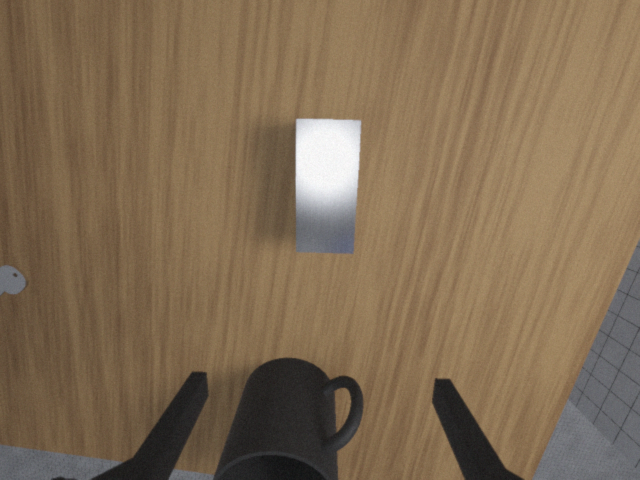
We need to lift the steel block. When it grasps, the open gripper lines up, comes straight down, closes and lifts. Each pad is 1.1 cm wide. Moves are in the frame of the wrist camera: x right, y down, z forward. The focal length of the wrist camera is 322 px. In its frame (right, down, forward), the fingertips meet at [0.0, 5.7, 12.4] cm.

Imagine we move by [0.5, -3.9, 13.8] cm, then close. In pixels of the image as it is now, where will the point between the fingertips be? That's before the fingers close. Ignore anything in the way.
[326, 262]

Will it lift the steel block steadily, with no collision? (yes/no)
no
